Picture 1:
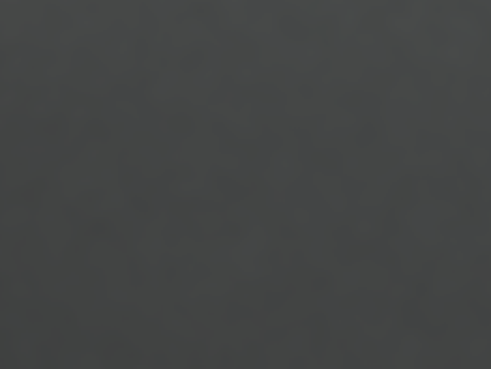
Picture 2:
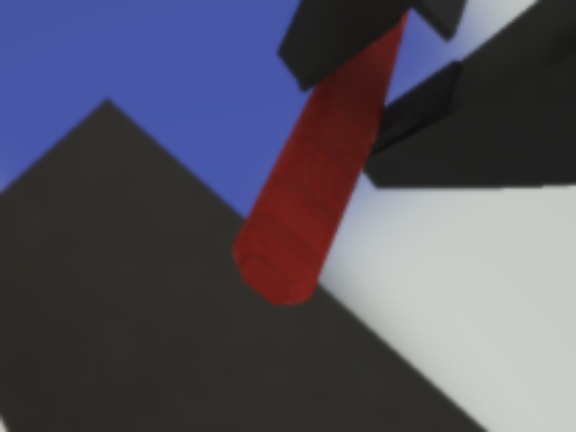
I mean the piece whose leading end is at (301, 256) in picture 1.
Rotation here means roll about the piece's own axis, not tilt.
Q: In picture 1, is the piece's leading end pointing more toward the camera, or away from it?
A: away

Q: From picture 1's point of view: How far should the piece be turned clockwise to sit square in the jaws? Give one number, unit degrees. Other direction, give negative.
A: -13

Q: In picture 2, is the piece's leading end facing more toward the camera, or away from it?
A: toward

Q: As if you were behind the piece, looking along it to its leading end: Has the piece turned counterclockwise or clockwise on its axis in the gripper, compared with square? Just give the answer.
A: clockwise

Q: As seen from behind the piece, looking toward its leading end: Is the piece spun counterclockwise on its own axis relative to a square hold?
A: no
